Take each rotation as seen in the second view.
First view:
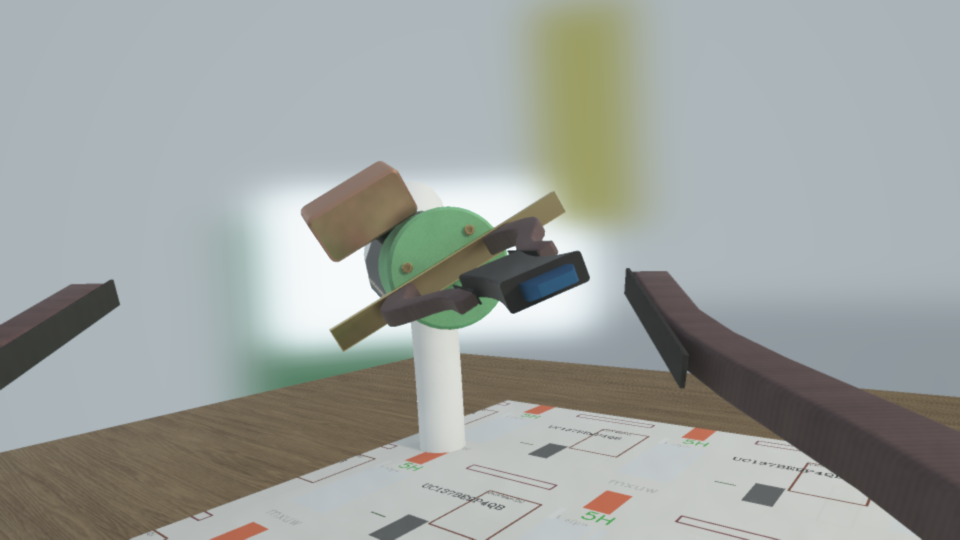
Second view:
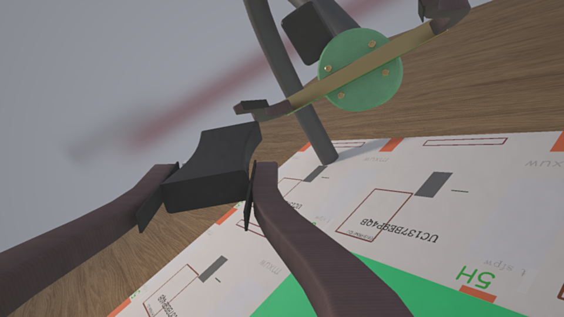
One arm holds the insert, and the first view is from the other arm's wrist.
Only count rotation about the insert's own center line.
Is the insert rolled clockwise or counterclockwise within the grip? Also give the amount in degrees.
counterclockwise, 10 deg
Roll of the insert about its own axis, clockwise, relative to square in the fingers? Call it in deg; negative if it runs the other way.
-10
